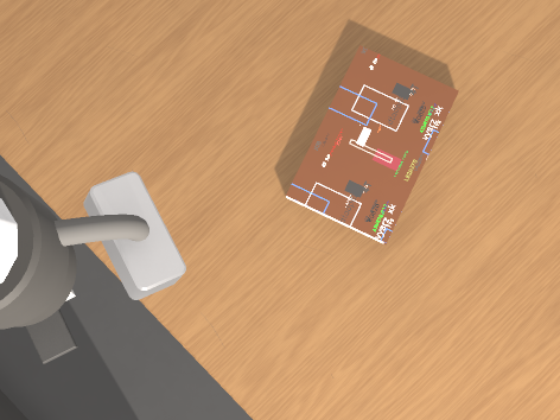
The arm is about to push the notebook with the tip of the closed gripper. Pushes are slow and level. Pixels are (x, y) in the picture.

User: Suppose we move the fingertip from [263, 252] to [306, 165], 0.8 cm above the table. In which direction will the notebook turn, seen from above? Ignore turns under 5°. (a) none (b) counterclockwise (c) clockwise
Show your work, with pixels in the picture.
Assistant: In the picture, it goes mostly up.
The center of mass is at [372, 144].
The push's line passes left of the center of mass.
Pushing up, left of the center of mass, turns it clockwise.
Answer: c
